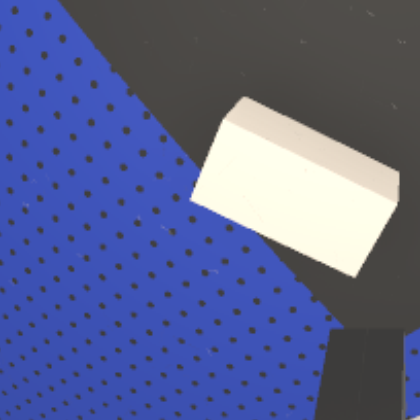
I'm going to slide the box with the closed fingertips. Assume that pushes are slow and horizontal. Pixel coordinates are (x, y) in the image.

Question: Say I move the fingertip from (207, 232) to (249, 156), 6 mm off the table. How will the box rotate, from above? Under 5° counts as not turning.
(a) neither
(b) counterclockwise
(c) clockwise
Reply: c
